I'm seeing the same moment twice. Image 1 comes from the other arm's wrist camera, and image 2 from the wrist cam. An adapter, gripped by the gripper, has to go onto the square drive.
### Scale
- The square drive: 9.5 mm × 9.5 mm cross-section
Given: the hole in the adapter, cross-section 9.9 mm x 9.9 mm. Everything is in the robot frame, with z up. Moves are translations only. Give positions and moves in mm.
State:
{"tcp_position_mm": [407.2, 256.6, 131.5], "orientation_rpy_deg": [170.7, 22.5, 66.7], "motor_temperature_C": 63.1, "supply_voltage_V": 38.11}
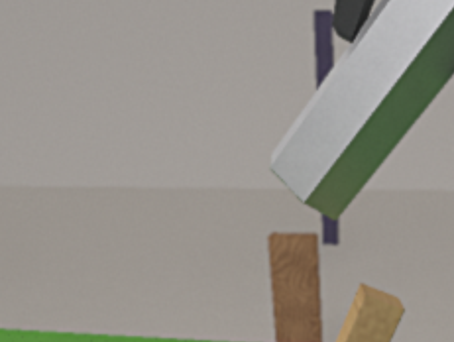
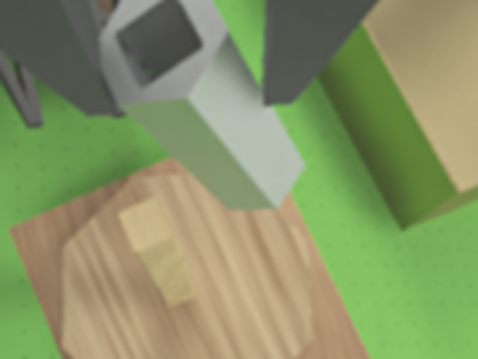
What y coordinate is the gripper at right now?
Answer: 256.6
